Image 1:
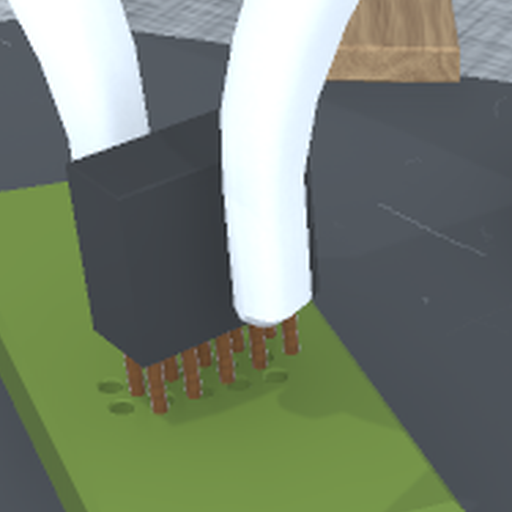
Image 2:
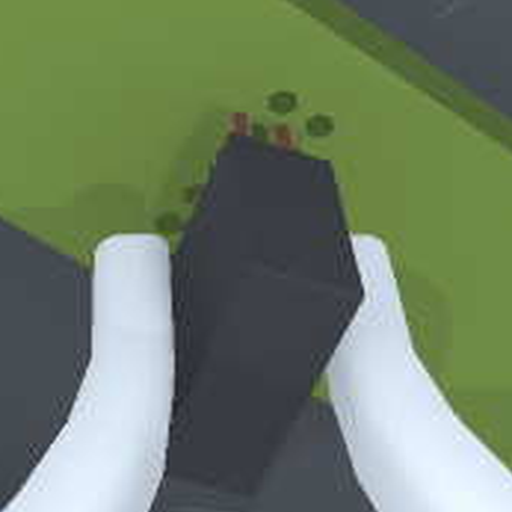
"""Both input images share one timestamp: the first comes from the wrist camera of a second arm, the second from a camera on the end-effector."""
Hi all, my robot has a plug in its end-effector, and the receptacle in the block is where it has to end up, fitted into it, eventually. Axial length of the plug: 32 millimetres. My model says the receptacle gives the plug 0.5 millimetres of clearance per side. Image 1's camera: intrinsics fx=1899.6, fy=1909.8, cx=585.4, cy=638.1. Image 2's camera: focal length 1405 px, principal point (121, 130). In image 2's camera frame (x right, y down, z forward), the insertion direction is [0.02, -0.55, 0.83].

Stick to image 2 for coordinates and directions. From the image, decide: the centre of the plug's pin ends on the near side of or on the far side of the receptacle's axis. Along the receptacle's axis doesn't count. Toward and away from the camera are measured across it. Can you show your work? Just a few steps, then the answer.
Image 2: leading end at (226, 198), receptacle at (242, 178)
Image 1: leading end at (216, 371), receptacle at (194, 380)
Let g be the gap along the axis, d the offset away from image 2's camera, and s the offset to the right in image 2
s ≈ -2.0 mm
In image 2 it looks 2.1 mm out along the axis: 0.58 g + 0.81 d + 0.01 s = 2.1
In image 1 it looks 1.0 mm out along the axis: 0.84 g + 0.46 d + 0.29 s = 1.0
Solving: g = 0.7 mm, d = 2.1 mm
Final answer: Far side
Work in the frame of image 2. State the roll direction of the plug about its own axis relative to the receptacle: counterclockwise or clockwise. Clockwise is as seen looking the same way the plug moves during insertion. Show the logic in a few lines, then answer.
Across its leading end, its midline runs from (197, 190) to (255, 207)
Matched to the receptacle, that would run from (201, 183) to (250, 213)
So it's rolled about 16° counterclockwise
Final answer: Counterclockwise
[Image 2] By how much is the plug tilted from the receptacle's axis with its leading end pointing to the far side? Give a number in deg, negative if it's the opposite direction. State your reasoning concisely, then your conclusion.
If it were straight, the plug would be seen about 36° from end-on
It's seen about 34° from end-on
Its back end leans 36 - 34 = 2° to the near side, so its leading end points to the far side
Final answer: 2
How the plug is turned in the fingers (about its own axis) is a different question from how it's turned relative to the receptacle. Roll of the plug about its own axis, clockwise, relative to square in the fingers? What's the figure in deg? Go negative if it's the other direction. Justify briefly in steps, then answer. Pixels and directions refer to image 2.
Across its leading end, its midline runs from (197, 190) to (255, 207)
Square in the fingers, that would run from (195, 199) to (257, 198)
So it's rolled about 20° clockwise
Final answer: 20
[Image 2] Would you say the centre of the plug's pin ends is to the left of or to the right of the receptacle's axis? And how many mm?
Left, 2.0 mm
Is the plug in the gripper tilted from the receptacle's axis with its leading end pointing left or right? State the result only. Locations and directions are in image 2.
Left
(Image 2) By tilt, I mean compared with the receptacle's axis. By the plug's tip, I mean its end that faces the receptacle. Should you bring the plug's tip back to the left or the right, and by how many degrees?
The right, 2°
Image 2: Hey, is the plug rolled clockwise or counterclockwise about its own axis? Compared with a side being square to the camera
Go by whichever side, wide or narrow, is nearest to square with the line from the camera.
Clockwise
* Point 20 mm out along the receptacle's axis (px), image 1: (183, 240)
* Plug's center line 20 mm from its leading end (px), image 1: (198, 233)
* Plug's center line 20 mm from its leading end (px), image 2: (241, 310)
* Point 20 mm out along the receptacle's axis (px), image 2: (253, 294)
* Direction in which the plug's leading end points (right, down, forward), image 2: [-0.01, -0.52, 0.86]
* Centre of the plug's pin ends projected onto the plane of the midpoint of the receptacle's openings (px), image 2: (226, 195)
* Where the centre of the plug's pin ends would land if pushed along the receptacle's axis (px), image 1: (216, 376)
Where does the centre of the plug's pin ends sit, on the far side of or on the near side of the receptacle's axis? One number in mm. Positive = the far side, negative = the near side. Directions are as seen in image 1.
0.8
